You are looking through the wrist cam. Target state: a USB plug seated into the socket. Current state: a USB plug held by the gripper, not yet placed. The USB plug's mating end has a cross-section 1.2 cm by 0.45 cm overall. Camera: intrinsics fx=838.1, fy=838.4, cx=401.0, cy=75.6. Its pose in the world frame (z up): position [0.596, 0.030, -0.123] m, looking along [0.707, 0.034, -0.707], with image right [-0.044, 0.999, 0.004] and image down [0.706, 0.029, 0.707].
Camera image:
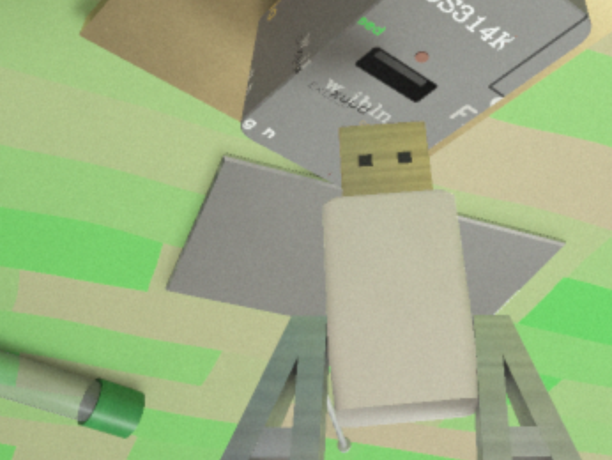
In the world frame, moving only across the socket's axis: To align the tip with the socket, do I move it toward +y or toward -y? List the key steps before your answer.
Move to the right ≈ 2.1 mm, along [-0.03, 1.00, 0.00]
Move further from the camera ≈ 0.4 mm, along [1.00, 0.03, 0.00]
y: 2.1 × 1.0 + 0.4 × 0.03 = 2.1 mm
So: +y
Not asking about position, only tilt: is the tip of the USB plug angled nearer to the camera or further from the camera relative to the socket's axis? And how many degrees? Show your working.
Tip at (381, 131)
30 mm back along its center line: (400, 345)
If it were straight, that would be at (378, 327)
The difference has a component of 22.7 px further from the camera
At about 4.14 px/mm, that's 22.7 / 4.14 = 5.5 mm
Its rear end leans asin(5.5 / 30) = 11° that way, so its tip points nearer to the camera
So: nearer, 11°
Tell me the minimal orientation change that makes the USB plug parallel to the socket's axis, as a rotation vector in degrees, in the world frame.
[5, -10, 0]
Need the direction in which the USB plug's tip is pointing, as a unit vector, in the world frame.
[-0.18, -0.09, -0.98]
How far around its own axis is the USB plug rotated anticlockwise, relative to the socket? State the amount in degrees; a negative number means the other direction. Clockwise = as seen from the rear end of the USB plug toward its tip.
42
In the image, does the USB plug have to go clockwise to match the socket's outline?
Yes.
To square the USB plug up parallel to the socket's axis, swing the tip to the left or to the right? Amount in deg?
right, 5°
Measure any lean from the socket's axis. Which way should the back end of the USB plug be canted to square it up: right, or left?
It should be canted left.
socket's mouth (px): (396, 75)
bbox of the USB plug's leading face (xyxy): [338, 119, 424, 142]
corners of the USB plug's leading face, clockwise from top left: (338, 125), (424, 119), (423, 136), (339, 142)
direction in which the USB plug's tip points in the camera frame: [-0.09, -0.82, 0.56]
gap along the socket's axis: 11.4 mm
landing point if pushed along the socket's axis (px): (382, 73)
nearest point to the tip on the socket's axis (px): (396, 132)
